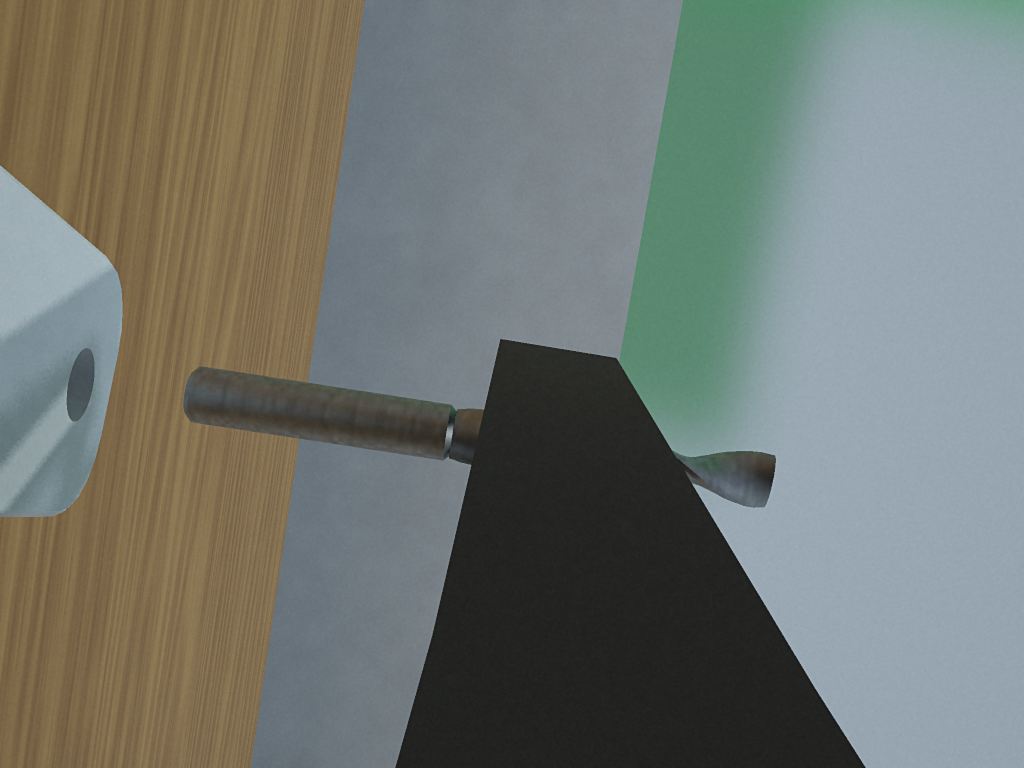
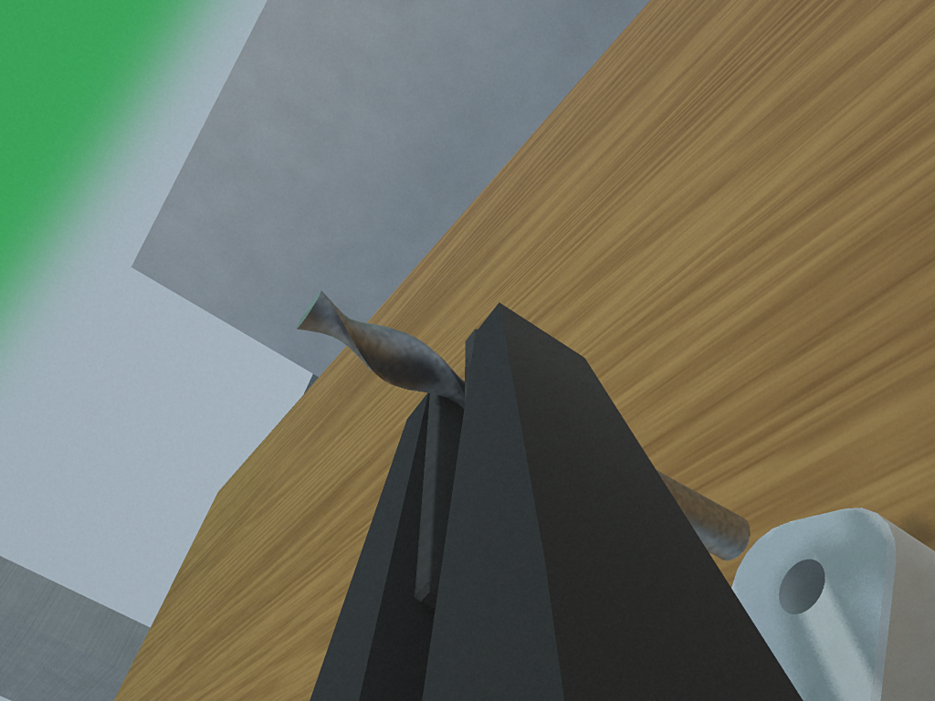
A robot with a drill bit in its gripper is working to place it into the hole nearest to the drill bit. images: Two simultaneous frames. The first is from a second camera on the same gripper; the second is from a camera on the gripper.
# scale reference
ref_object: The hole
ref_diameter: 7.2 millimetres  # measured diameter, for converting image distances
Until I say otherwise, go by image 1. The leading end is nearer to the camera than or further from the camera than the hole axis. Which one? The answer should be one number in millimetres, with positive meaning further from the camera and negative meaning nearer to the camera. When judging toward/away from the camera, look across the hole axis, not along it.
1.3
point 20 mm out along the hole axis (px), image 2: [675, 508]
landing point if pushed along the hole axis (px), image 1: [86, 377]
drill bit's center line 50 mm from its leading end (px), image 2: [373, 344]
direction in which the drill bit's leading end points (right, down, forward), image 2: [0.84, 0.46, 0.29]
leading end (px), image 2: [736, 540]
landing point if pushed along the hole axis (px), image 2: [797, 578]
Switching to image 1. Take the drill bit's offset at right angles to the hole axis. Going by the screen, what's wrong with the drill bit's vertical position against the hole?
It's high
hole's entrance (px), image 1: [81, 384]
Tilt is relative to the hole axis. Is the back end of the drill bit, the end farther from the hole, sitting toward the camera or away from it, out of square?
Toward the camera
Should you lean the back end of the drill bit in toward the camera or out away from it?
away
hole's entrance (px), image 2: [801, 586]
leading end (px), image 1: [191, 393]
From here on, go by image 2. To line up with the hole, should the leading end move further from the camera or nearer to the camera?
nearer
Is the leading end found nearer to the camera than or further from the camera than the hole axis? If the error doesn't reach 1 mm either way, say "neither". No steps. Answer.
further
